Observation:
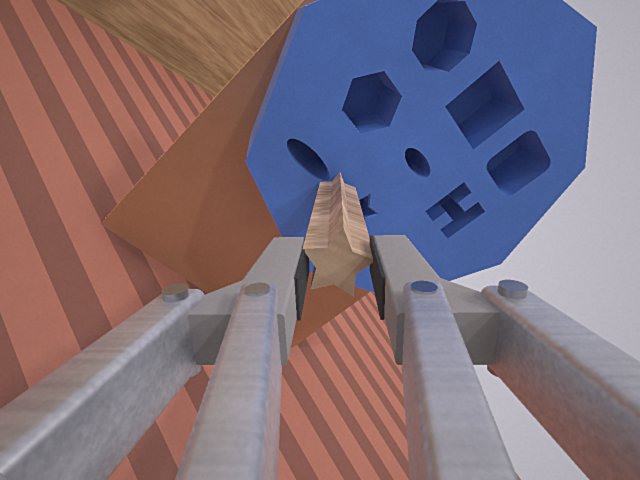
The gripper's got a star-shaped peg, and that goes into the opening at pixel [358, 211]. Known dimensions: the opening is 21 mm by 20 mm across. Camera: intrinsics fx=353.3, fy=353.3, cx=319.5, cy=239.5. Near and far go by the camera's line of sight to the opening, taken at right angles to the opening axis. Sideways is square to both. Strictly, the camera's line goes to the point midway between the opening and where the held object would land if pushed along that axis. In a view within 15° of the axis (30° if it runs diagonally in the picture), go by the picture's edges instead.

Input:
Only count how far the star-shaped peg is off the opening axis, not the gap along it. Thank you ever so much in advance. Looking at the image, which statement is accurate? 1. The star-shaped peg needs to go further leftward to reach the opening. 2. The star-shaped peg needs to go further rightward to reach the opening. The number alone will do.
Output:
2

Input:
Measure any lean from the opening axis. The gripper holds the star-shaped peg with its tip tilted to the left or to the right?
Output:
The tip is tilted to the right.

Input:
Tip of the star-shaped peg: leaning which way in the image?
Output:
Right

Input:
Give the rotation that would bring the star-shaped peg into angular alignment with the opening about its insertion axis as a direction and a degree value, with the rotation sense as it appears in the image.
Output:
clockwise 21 deg

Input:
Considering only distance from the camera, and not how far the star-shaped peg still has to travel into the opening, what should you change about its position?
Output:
Move it farther from the camera

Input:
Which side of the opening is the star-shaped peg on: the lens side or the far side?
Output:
the lens side

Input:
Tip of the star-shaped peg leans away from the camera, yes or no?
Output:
Yes

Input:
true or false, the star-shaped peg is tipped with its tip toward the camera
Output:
false

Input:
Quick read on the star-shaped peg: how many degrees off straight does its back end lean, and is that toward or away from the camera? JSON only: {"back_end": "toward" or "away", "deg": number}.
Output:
{"back_end": "toward", "deg": 16}
